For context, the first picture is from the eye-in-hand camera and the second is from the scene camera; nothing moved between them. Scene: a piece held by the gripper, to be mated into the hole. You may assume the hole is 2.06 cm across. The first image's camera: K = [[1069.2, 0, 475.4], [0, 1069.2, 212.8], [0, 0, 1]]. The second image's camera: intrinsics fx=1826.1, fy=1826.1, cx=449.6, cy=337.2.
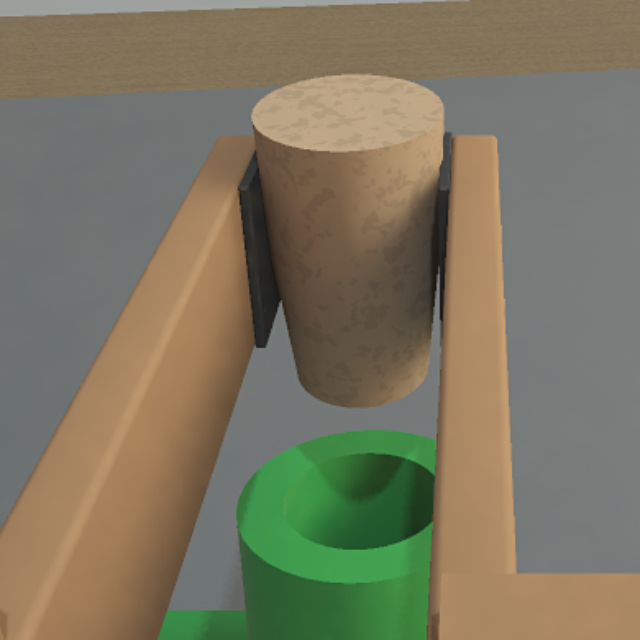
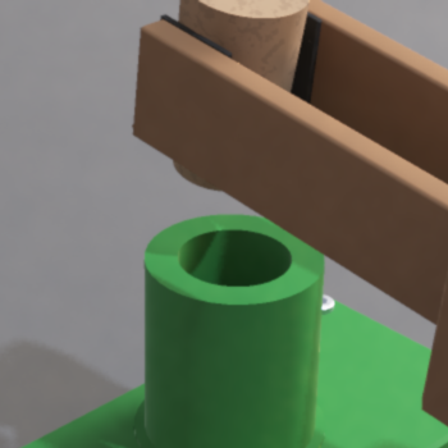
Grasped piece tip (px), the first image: (363, 366)
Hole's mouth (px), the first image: (363, 498)
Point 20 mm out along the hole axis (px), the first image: (357, 361)
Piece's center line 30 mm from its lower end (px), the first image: (351, 154)
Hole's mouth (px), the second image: (235, 257)
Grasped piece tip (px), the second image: (220, 165)
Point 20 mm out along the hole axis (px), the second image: (237, 158)
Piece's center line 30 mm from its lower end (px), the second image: (242, 15)
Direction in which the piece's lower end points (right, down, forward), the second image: [-0.20, 0.78, 0.59]
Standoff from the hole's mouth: 16.9 mm
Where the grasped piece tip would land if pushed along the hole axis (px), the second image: (218, 248)
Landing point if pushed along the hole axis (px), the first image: (368, 478)
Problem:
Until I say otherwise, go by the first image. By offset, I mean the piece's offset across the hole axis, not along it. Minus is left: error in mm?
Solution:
0.7 mm
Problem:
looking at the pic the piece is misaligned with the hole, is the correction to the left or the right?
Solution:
to the left
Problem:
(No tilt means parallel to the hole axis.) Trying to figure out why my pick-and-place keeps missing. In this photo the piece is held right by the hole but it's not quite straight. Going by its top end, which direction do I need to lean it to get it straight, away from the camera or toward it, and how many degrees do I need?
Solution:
Away from the camera, 8°
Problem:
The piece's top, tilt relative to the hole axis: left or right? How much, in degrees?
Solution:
Left, 1°
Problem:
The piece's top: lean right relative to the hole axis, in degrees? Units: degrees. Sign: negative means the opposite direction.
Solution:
-1
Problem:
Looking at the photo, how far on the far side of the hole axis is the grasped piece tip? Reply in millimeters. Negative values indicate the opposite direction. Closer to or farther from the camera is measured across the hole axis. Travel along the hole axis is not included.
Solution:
4.4
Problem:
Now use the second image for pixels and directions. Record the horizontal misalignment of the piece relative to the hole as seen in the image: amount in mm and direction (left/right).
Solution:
3.1 mm left
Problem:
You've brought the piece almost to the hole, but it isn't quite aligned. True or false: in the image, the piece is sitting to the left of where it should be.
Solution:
True
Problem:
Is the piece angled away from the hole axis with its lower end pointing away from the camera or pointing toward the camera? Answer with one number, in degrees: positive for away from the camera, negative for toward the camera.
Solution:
5
